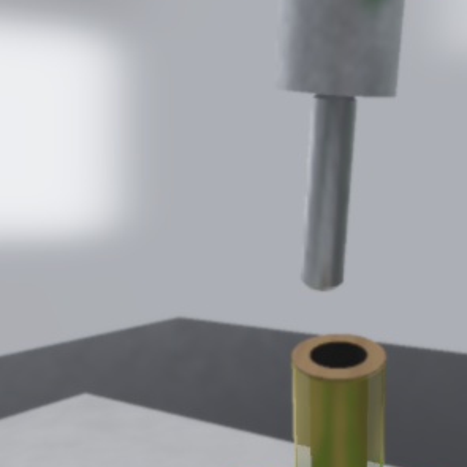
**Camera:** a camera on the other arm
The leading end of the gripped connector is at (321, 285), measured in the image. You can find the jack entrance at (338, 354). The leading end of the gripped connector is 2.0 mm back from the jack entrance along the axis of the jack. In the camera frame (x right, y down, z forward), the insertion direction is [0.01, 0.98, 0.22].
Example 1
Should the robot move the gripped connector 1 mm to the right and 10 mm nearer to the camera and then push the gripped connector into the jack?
Not yet. Tilt the gripped connector's tail end 4.4 degrees to the left, pivoting on its tip. Then make that move, and push it straight in.
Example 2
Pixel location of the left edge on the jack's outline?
(309, 355)
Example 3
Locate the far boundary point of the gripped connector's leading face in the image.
(321, 280)
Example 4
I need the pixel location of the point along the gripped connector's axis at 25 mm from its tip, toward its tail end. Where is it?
(341, 9)
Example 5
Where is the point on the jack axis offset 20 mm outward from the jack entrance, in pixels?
(337, 100)
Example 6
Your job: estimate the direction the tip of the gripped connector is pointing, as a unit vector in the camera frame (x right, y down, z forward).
[-0.07, 0.98, 0.21]
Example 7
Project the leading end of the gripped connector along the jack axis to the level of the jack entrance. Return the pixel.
(321, 305)
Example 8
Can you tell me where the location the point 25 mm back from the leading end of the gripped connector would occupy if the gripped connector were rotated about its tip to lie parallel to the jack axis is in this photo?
(318, 8)
